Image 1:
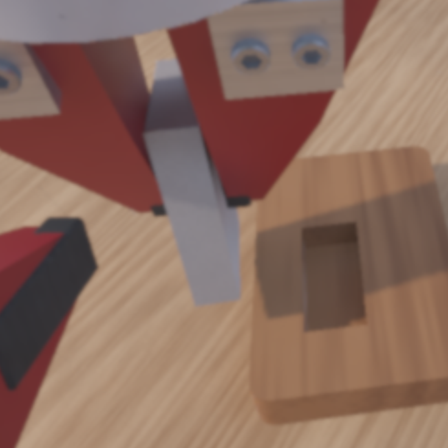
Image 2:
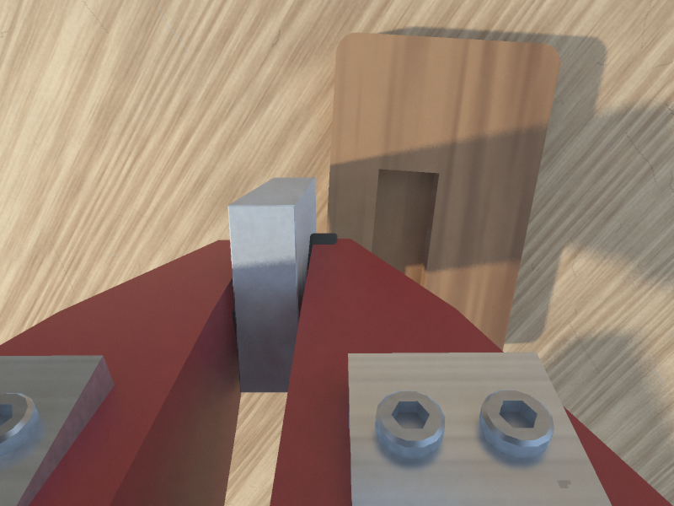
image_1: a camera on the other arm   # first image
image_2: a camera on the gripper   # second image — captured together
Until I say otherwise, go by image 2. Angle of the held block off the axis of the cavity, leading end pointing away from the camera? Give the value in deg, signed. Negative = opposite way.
5
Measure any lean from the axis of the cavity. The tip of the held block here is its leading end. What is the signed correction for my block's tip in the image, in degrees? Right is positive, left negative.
2°
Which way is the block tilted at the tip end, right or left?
Left
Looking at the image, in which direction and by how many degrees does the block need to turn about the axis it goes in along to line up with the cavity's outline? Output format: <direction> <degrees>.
clockwise 4
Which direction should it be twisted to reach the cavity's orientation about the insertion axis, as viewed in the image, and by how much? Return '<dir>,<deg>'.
clockwise,4
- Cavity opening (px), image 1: [332, 272]
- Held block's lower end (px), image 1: [218, 259]
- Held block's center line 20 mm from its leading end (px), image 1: [200, 186]
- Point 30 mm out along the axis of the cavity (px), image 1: [315, 174]
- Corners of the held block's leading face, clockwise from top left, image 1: [200, 224], [239, 218], [240, 300], [195, 307]
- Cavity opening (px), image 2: [401, 239]
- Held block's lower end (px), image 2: [296, 240]
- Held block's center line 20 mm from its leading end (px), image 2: [285, 263]
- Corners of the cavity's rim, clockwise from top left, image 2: [378, 169], [439, 173], [422, 303], [367, 298]
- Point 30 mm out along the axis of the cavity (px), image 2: [412, 288]
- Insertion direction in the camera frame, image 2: [0.06, -0.33, 0.94]
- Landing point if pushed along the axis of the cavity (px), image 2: [301, 229]
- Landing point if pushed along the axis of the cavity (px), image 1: [227, 283]
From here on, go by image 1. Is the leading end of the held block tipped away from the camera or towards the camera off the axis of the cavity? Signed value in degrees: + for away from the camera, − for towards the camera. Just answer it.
-5
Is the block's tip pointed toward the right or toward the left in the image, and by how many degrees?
Toward the left, 3°
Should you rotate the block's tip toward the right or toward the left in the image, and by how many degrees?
Toward the right, 3°
